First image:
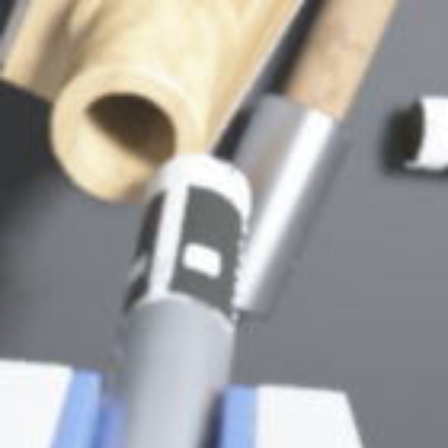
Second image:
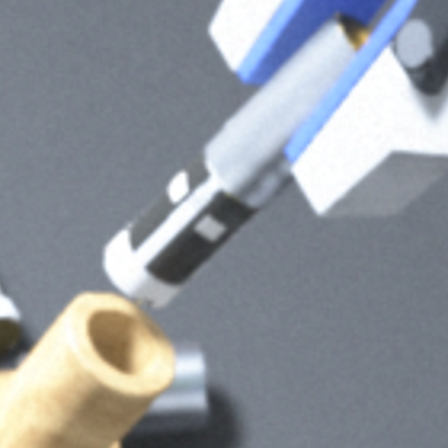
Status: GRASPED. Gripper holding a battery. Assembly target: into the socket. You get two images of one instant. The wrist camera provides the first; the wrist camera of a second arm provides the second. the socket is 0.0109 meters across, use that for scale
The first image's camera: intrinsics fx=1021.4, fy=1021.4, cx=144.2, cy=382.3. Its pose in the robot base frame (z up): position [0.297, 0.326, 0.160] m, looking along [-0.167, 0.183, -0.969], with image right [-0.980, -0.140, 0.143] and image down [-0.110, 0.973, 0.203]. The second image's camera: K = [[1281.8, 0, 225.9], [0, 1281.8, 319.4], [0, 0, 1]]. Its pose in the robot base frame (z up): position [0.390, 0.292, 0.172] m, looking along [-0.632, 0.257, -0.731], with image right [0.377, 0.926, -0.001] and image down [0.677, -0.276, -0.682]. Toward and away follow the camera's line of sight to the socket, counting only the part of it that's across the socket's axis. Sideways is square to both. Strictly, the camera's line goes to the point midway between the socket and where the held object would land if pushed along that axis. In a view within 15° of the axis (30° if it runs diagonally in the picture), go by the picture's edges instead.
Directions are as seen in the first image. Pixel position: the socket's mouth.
(126, 139)
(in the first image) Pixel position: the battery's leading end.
(198, 195)
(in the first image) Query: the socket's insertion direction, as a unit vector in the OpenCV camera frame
[0.12, -0.67, 0.74]
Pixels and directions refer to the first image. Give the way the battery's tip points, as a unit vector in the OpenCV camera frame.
[0.14, -0.75, 0.65]
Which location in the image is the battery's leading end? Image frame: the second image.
(135, 276)
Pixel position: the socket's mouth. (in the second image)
(123, 342)
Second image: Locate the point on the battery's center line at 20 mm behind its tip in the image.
(233, 179)
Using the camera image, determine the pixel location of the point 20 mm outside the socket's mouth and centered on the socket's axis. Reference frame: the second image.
(209, 242)
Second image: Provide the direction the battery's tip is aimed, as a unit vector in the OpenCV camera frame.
[-0.64, 0.58, 0.50]
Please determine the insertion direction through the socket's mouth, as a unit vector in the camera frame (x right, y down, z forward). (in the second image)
[-0.56, 0.60, 0.58]
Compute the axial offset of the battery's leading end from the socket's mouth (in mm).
3.3
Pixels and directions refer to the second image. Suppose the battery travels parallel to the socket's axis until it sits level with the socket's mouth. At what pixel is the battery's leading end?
(123, 292)
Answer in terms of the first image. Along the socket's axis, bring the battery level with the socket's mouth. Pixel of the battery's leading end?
(201, 178)
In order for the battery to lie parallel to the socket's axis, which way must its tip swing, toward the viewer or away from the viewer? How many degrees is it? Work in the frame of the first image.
7° away
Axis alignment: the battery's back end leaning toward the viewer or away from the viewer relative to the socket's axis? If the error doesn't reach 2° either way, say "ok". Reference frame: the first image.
away
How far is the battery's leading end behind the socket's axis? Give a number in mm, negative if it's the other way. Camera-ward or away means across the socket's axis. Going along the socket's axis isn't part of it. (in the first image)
+2.7
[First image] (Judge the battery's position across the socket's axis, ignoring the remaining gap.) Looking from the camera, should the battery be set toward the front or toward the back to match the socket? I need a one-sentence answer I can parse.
It should be set toward the front.
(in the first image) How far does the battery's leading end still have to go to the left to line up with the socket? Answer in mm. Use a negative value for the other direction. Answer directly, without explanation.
+8.6
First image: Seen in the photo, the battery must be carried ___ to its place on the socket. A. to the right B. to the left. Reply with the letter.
B
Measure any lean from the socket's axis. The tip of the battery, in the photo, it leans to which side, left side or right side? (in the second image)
left
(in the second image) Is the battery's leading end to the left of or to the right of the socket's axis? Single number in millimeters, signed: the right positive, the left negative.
-4.2
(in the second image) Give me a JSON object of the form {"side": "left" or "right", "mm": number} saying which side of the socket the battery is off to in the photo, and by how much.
{"side": "left", "mm": 4.2}
